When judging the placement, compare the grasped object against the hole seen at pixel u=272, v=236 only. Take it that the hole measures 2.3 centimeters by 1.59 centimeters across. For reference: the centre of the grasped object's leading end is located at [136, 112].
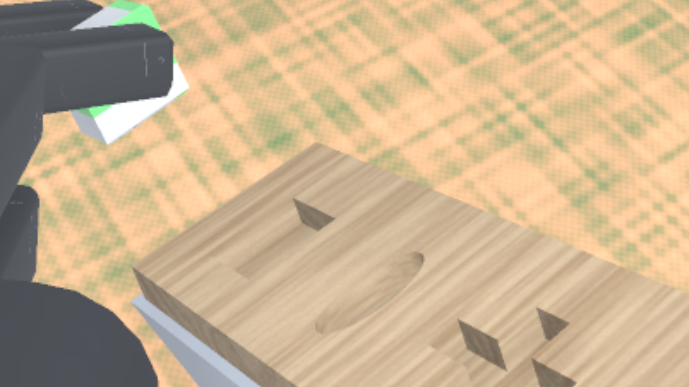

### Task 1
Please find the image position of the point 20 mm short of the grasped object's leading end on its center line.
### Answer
[92, 26]
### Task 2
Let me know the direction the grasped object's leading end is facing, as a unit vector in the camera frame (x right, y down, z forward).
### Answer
[0.40, 0.87, 0.28]
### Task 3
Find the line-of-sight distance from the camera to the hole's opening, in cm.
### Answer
25.2 cm
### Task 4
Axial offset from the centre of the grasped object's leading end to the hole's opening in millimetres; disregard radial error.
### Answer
39.0 mm
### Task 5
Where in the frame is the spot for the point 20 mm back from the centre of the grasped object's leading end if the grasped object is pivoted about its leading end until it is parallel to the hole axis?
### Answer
[100, 23]
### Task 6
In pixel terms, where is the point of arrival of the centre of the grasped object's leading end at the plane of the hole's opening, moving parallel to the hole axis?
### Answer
[201, 273]
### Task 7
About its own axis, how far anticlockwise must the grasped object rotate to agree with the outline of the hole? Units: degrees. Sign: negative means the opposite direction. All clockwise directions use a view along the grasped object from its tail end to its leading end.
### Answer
0
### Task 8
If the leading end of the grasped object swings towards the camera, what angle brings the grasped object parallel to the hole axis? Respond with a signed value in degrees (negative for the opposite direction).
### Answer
-2
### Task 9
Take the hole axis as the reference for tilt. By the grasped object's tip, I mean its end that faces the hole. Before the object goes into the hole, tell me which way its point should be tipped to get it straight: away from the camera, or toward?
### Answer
Away
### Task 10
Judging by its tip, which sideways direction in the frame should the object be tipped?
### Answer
Left
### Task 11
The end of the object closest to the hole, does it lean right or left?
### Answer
It leans right.
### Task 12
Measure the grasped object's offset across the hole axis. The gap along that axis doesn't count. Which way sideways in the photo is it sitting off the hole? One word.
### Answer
left
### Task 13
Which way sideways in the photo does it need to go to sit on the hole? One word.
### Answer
right
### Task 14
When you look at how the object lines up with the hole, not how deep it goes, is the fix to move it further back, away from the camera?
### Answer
Yes
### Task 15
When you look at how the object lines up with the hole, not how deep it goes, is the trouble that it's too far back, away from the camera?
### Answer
No
